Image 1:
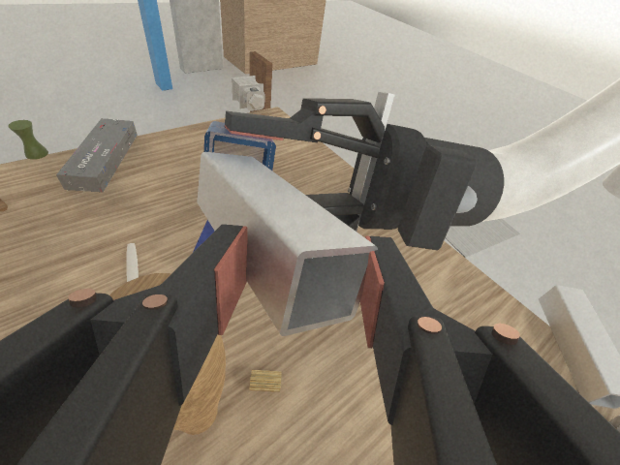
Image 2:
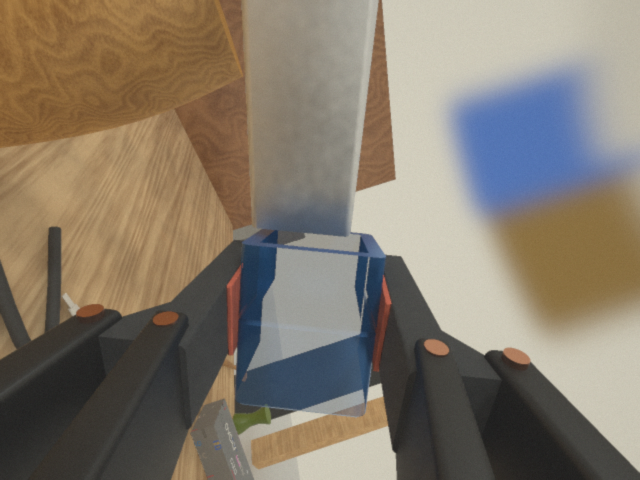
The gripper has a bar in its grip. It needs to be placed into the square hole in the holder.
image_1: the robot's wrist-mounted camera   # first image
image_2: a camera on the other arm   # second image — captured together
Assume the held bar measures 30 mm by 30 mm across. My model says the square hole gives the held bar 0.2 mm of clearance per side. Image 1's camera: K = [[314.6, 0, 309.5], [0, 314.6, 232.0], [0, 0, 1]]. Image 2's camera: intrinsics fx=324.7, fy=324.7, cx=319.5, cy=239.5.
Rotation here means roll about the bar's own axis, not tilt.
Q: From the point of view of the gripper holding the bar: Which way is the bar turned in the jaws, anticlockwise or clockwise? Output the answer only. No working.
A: Clockwise

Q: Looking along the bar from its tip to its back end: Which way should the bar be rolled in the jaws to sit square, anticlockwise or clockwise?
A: Clockwise

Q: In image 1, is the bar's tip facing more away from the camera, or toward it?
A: Away
